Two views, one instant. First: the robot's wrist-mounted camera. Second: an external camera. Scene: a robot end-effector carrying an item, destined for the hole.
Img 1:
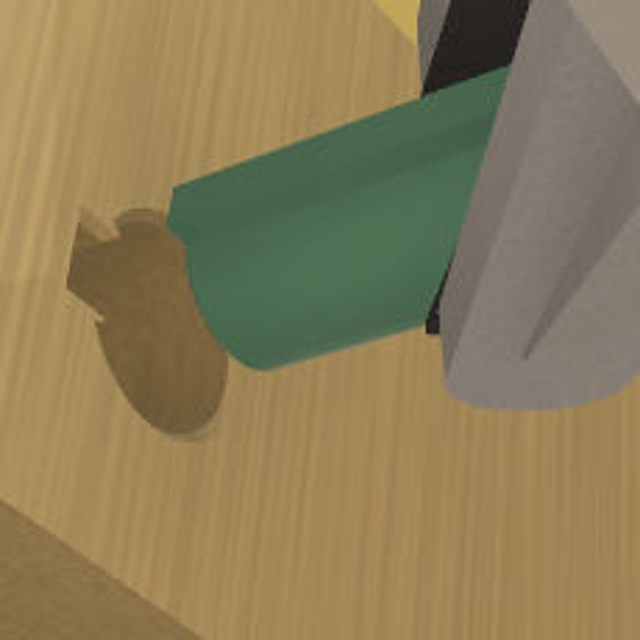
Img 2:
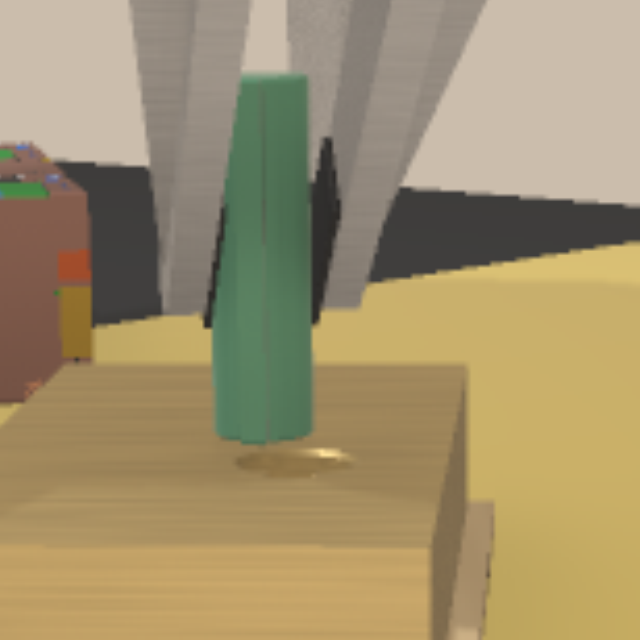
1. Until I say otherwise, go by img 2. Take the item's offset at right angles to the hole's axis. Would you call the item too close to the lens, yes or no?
No
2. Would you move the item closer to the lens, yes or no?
Yes
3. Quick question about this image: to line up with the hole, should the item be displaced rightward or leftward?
It should be displaced rightward.
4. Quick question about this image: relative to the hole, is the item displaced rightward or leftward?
It's displaced leftward.
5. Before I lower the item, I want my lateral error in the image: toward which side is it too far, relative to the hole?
The left.
